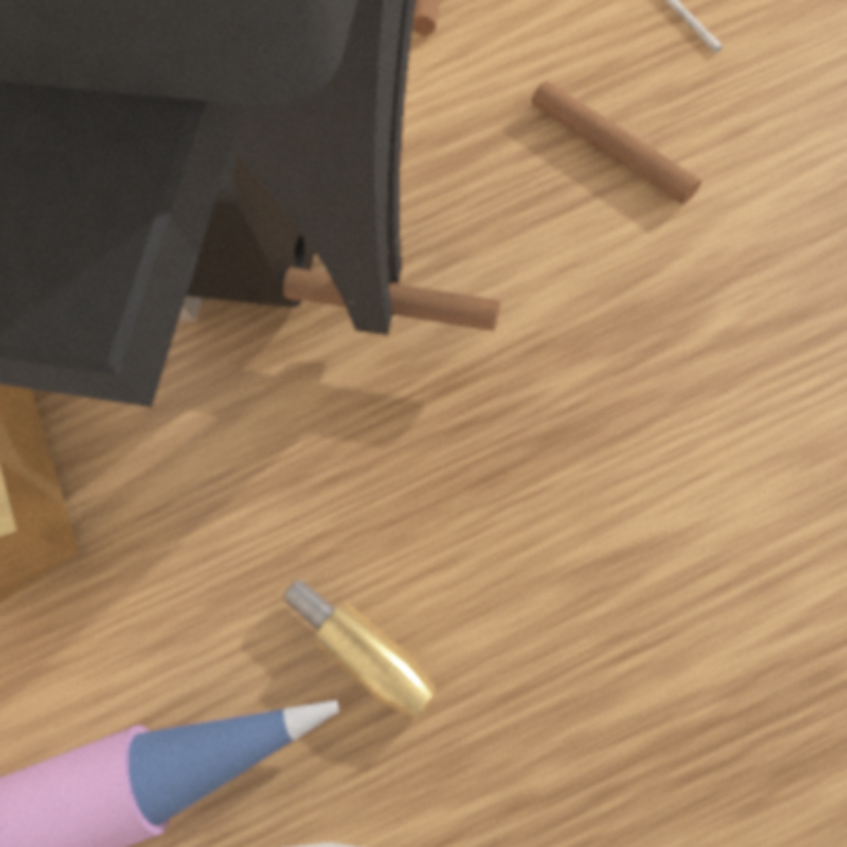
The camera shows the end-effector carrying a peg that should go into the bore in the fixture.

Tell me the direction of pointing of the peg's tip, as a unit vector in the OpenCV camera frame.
[-0.97, -0.18, 0.19]
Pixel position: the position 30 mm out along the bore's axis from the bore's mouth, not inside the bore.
(430, 263)
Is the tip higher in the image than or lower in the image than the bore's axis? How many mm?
7.3 mm lower
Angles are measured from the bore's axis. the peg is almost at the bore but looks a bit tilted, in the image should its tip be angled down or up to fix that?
its tip should be angled down.
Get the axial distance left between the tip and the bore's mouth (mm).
0.3
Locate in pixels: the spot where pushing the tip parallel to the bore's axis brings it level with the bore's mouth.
(288, 283)
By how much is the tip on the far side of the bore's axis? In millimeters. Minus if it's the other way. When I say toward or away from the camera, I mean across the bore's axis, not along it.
-6.4
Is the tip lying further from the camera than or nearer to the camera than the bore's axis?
Nearer
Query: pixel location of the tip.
(289, 283)
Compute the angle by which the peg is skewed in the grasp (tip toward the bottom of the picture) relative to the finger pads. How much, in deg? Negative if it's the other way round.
-3
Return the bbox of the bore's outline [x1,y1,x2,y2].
[294, 234, 304, 267]
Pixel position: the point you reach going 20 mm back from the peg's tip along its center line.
(377, 296)
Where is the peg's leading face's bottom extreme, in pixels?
(287, 298)
